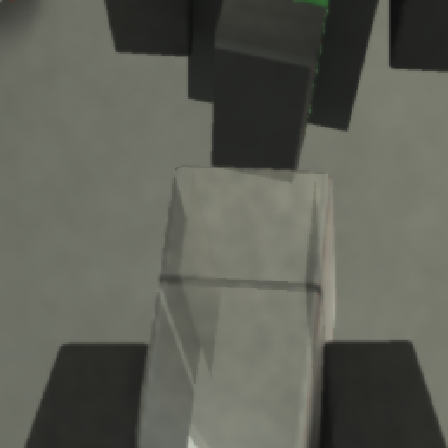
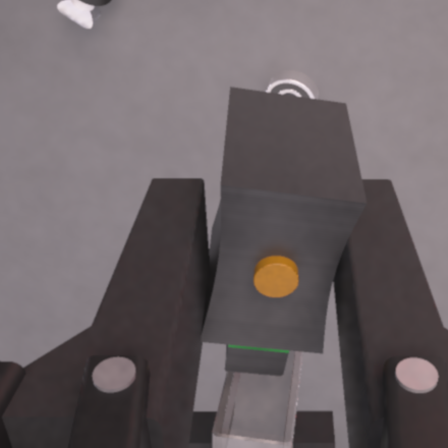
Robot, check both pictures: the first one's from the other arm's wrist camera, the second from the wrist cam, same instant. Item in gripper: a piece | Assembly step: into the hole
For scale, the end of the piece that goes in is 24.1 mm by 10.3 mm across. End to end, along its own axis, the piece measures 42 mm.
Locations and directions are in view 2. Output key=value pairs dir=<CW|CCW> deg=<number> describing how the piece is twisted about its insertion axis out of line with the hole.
dir=CCW deg=8
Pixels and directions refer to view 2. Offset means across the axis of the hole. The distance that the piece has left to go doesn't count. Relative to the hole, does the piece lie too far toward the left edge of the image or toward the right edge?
It lies too far toward the left edge.
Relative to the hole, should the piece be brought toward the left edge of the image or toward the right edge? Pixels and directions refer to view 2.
It should be brought toward the right edge.
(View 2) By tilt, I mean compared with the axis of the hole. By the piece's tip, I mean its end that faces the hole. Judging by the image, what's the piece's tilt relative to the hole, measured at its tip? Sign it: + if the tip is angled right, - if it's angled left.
-6°
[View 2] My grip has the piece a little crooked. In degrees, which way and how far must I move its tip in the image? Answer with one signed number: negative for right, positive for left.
-6°
